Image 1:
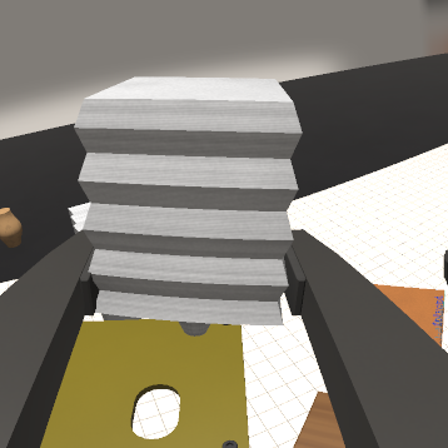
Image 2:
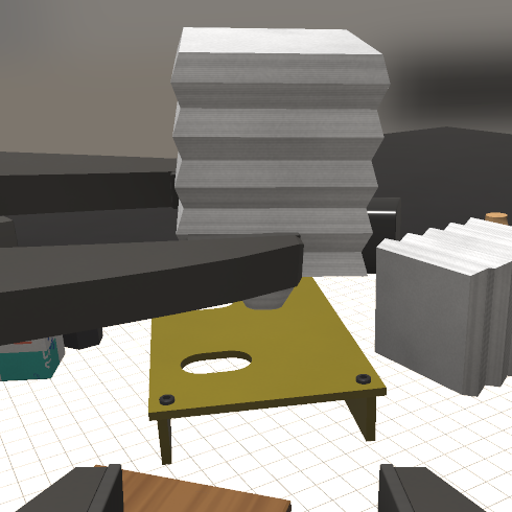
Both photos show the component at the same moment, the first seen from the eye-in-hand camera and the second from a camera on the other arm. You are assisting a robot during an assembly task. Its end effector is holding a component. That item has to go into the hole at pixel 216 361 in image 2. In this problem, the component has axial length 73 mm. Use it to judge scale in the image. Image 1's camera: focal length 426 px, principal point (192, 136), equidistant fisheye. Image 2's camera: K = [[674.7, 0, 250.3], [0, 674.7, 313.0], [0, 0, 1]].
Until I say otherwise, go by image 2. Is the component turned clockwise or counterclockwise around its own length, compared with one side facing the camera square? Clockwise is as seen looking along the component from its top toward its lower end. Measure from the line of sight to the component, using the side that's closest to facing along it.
Counterclockwise
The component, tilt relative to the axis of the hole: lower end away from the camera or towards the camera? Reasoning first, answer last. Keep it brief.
If it were straight, the component would be seen about 69° from end-on
It's seen about 61° from end-on
Its top leans 69 - 61 = 8° towards the camera, so its lower end points away from the camera
Answer: Away
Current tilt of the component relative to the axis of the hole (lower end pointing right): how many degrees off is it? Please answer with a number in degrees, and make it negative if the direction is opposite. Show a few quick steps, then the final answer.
Lower end at (263, 303)
50 mm back along its center line: (269, 134)
If it were straight, that would be at (255, 130)
The difference has a component of 12.4 px right
At about 3.78 px/mm, that's 12.4 / 3.78 = 3.3 mm
Its top leans asin(3.3 / 50) = 4° that way, so its lower end points left
Answer: -4
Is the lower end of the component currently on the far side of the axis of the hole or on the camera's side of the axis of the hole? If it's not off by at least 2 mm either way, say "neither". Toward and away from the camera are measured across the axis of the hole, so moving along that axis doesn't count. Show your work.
Image 2: lower end at (263, 303), hole at (216, 361)
Image 1: lower end at (195, 324), hole at (155, 410)
Let g be the gap along the axis, d the offset away from image 2's camera, and s the offset to the right in image 2
s ≈ 16.0 mm
In image 2 it looks 16.0 mm out along the axis: 0.9 g + 0.43 d - 0.02 s = 16.0
In image 1 it looks 20.4 mm across the axis (right is positive): -0.9 d + 0.43 s = 20.4
Solving: g = 25.3 mm, d = -15.0 mm
Answer: Camera's side
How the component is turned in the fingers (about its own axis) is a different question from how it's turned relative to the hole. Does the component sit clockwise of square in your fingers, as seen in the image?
Yes
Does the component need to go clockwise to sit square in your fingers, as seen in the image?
No
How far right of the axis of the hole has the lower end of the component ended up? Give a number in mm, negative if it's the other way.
16.0
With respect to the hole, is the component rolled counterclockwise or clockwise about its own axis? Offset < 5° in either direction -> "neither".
neither
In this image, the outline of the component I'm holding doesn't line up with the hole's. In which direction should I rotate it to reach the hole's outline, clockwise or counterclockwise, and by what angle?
Counterclockwise, 4°.
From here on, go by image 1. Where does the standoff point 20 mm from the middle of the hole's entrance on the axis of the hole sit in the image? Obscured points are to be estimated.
(142, 371)
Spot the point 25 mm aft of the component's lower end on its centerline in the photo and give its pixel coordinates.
(196, 256)
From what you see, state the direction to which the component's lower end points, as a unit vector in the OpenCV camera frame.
[0.00, 0.97, 0.24]
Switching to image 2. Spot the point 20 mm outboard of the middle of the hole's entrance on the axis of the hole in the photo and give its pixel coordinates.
(211, 305)
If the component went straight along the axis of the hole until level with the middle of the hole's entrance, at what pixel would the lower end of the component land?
(267, 379)
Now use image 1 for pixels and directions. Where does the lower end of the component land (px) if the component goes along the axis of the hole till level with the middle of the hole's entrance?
(206, 375)
